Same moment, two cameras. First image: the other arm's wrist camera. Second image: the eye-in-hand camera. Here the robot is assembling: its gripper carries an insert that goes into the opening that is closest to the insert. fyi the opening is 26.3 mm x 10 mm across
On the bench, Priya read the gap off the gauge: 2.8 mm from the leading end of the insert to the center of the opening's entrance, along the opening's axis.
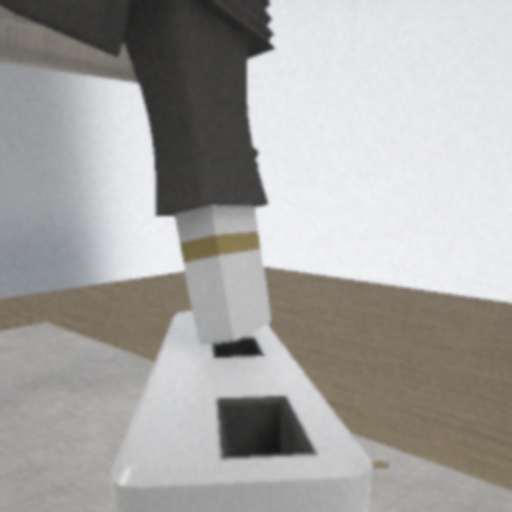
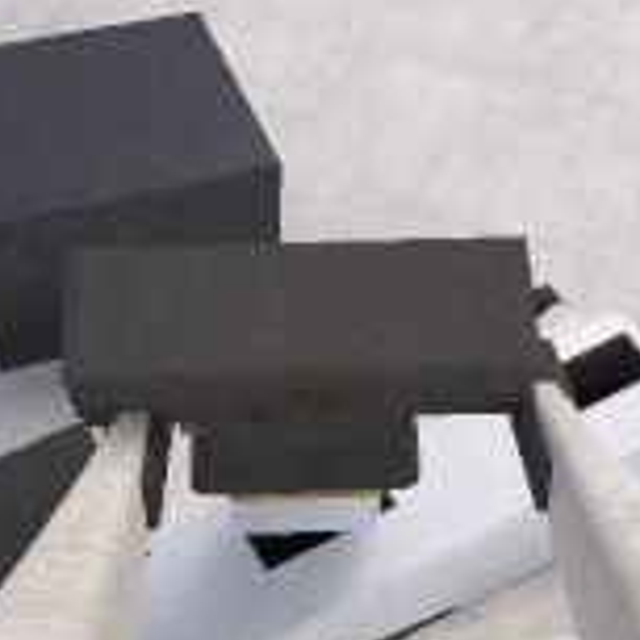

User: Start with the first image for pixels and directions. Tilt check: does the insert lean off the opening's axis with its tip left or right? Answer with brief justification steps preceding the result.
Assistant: Tip at (237, 333)
50 mm back along its center line: (198, 97)
If it were straight, that would be at (231, 91)
The difference has a component of 33.0 px left
At about 4.66 px/mm, that's 33.0 / 4.66 = 7.1 mm
Its tail end leans asin(7.1 / 50) = 8° that way, so its tip points right
So: right

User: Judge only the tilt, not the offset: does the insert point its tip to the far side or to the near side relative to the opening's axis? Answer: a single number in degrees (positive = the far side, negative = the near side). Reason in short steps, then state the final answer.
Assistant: If it were straight, the insert would be seen about 81° from end-on
It's seen about 83° from end-on
Its tail end leans 83 - 81 = 2° to the far side, so its tip points to the near side
So: -2

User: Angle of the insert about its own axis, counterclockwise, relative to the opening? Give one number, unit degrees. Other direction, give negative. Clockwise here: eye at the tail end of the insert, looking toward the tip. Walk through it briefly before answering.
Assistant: Across its tip, its midline runs from (222, 335) to (253, 331)
Matched to the opening, that would run from (220, 336) to (254, 330)
So it's rolled about 26° clockwise
So: -26

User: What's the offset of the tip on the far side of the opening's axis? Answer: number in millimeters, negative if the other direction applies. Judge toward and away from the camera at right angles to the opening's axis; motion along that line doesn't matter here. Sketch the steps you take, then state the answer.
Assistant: The first image: tip at (237, 333), opening at (235, 346)
The second image: tip at (305, 509), opening at (317, 513)
Let g be the gap along the axis, d the offset away from the first image's camera, and s the offset to the right in the first image
s ≈ 0.5 mm
In the first image it looks 3.1 mm out along the axis: 0.98 g + 0.17 d = 3.1
In the second image it looks -2.2 mm across the axis (right is positive): -0.92 d - 0.39 s = -2.2
Solving: g = 2.8 mm, d = 2.2 mm
So: 2.2
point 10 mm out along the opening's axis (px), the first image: (234, 304)
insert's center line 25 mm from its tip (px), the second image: (304, 458)
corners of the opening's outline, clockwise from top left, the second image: (243, 524), (365, 464), (391, 503), (268, 566)
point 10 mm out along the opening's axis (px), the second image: (316, 488)
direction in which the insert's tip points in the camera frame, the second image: [-0.03, 0.35, 0.94]
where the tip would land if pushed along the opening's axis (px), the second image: (306, 516)
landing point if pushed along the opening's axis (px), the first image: (237, 344)

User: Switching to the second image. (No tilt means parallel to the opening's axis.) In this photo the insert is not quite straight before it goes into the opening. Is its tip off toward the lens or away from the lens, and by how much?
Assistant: Away from the lens, 8°
